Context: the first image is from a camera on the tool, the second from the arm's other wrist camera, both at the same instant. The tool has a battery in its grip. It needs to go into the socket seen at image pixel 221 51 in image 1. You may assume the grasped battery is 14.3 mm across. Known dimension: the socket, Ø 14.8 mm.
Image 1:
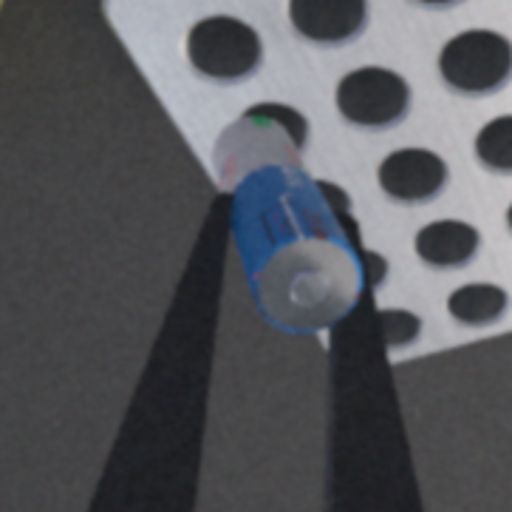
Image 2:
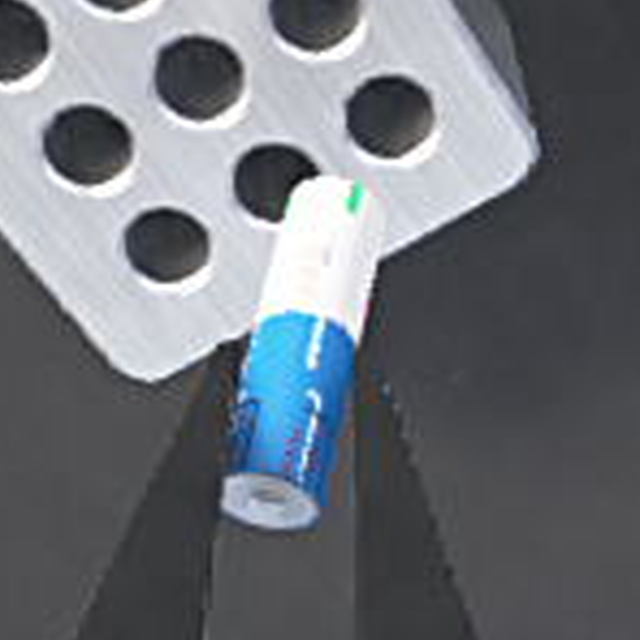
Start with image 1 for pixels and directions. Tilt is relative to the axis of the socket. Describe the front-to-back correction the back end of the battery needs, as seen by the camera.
Leaning away from the camera
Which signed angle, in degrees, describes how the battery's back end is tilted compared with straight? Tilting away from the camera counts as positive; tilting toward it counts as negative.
-22°
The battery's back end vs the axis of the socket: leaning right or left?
Right
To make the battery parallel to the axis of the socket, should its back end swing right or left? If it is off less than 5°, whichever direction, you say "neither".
Left
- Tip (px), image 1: [252, 155]
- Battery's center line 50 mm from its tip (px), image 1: [308, 285]
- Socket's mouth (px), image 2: [390, 121]
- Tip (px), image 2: [337, 209]
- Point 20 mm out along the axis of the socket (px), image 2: [393, 174]
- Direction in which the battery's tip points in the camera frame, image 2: [0.18, -0.77, 0.62]
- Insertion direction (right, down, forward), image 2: [0.00, -0.49, 0.87]
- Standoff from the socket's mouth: 30.6 mm
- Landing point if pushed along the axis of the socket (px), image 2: [339, 124]
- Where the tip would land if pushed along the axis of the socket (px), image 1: [264, 54]
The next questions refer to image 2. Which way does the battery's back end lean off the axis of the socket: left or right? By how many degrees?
Left, 11°
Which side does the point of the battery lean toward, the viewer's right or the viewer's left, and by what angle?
The viewer's right, 11°
